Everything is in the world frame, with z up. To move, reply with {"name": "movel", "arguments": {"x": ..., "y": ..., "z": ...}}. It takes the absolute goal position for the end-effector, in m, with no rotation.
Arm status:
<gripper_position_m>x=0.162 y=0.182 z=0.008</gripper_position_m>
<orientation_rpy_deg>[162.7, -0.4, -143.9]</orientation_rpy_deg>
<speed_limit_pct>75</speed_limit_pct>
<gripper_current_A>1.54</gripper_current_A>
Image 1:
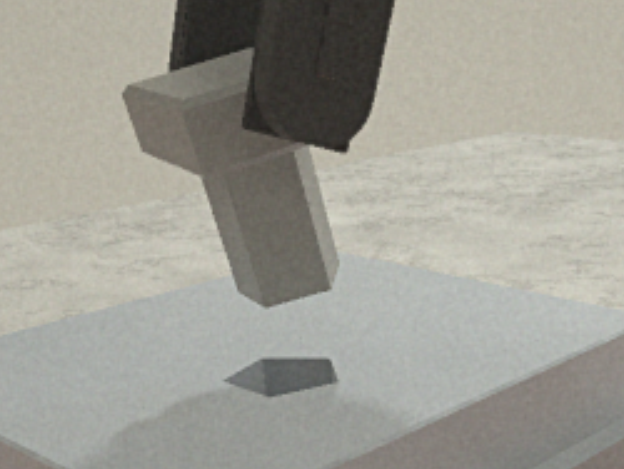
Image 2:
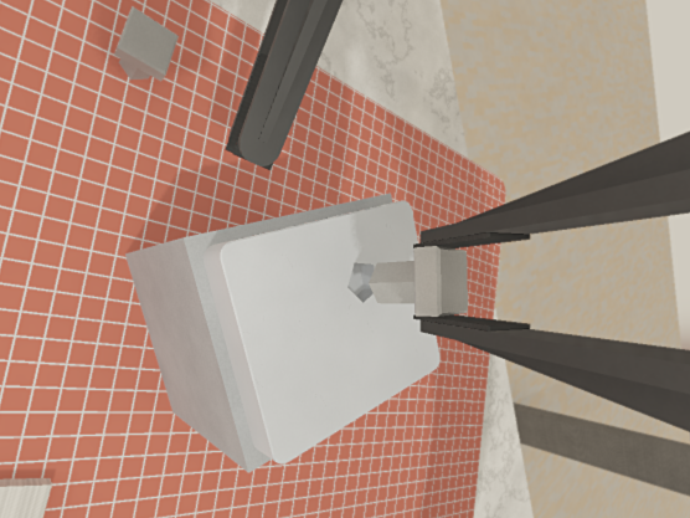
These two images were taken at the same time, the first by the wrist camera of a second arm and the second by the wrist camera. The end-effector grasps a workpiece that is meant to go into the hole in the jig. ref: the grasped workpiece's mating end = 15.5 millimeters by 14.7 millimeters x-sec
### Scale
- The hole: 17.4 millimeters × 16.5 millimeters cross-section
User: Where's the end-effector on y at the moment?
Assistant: 0.182
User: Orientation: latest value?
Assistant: [162.7, -0.4, -143.9]
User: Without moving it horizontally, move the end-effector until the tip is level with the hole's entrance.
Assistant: {"name": "movel", "arguments": {"x": 0.162, "y": 0.182, "z": -0.005}}
